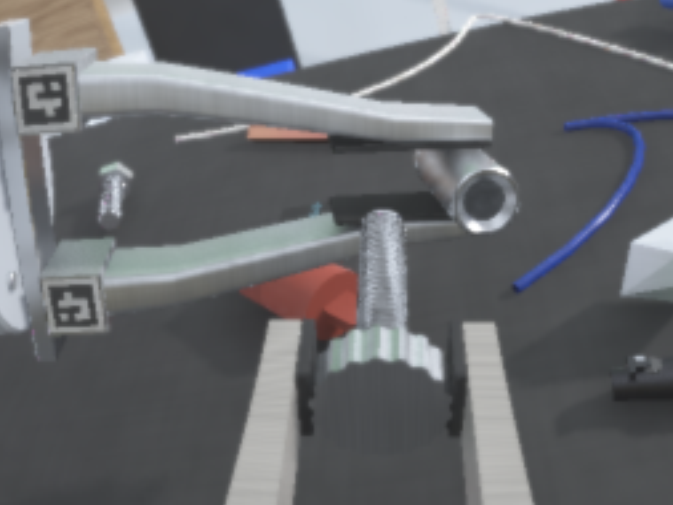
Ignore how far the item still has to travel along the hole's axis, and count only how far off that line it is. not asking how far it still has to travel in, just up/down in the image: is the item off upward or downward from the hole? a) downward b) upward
a
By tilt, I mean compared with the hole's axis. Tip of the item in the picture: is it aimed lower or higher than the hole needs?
higher
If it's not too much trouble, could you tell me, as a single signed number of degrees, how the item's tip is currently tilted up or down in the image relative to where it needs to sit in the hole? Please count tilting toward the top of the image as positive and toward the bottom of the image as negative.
+12.1°
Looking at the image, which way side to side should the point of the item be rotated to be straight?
Left
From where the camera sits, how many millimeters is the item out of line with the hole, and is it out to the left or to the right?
25.9 mm, to the left
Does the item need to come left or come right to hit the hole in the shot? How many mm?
Right, 25.9 mm
